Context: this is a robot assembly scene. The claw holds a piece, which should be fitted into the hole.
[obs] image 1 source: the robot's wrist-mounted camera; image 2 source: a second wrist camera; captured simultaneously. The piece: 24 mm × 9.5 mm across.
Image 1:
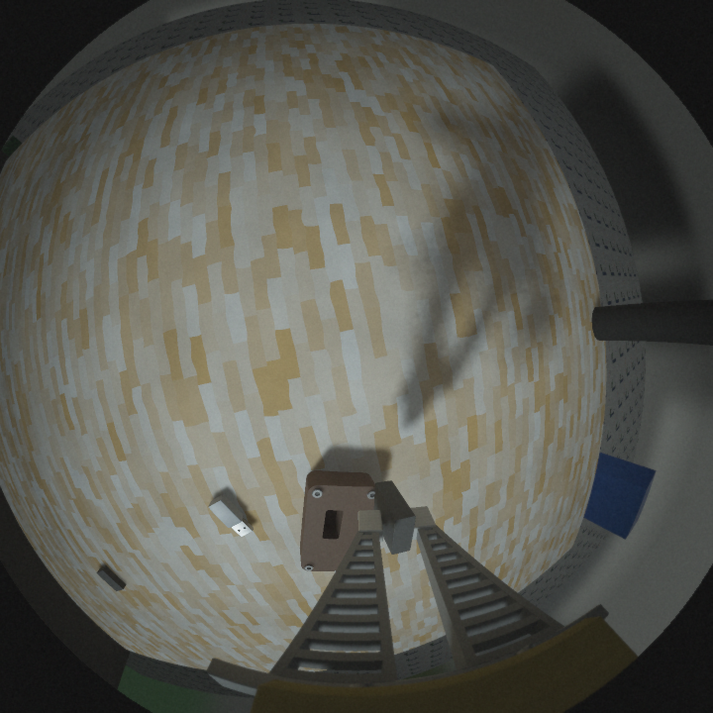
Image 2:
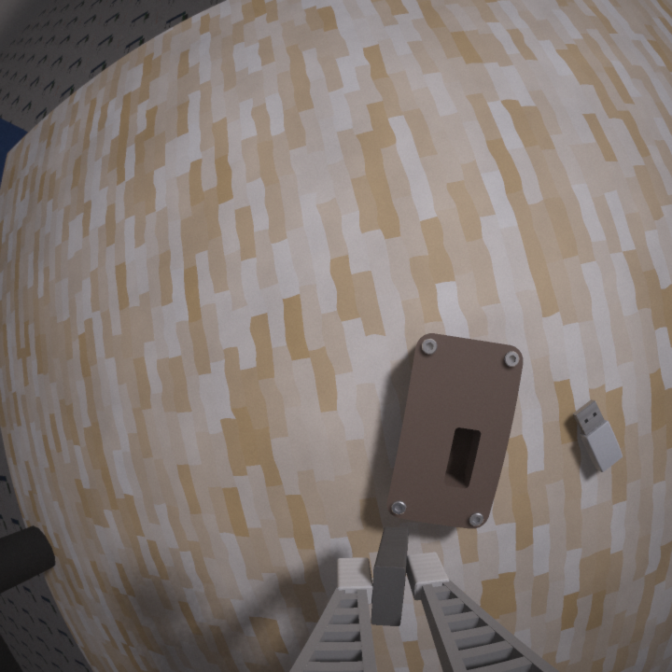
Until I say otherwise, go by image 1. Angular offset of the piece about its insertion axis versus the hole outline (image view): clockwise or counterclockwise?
counterclockwise

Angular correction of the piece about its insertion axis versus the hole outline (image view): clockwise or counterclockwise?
clockwise

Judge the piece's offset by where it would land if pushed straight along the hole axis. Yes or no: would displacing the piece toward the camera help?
No

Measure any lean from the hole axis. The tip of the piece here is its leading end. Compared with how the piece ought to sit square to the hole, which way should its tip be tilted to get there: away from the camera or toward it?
Away from the camera

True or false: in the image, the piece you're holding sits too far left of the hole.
False

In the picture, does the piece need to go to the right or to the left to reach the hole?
It needs to go to the left.
